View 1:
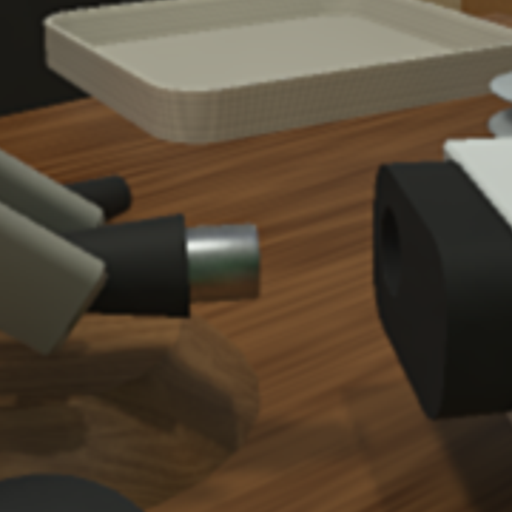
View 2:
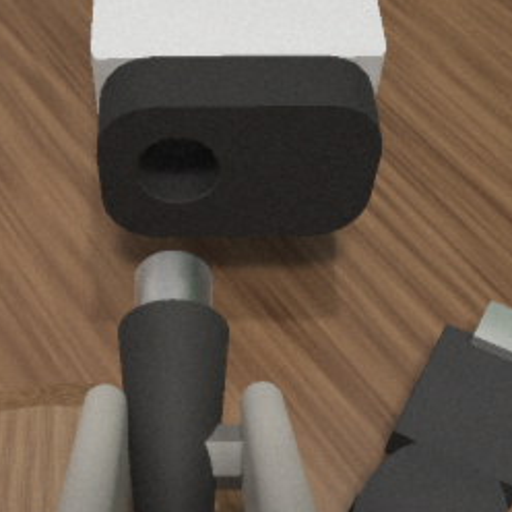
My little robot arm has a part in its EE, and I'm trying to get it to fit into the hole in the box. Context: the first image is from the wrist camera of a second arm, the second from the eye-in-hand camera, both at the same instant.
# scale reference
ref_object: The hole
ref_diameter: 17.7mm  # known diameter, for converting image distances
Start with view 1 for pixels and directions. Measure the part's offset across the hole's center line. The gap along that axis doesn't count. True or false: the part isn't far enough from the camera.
False

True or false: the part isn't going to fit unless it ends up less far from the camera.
True

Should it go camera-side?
Yes.
